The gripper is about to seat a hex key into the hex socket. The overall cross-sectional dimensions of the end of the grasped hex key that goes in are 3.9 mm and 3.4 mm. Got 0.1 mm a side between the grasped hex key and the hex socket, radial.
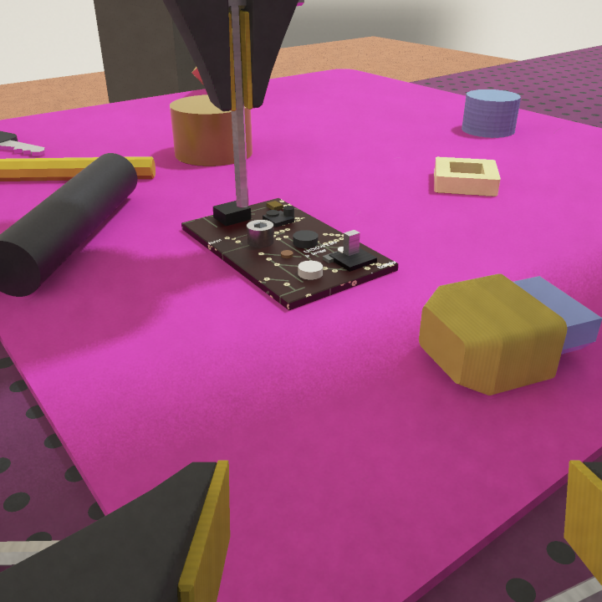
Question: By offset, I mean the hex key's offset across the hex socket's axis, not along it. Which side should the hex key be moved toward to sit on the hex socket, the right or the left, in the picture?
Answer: right

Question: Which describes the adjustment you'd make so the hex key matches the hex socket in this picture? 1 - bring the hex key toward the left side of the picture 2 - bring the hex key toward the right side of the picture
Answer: 2
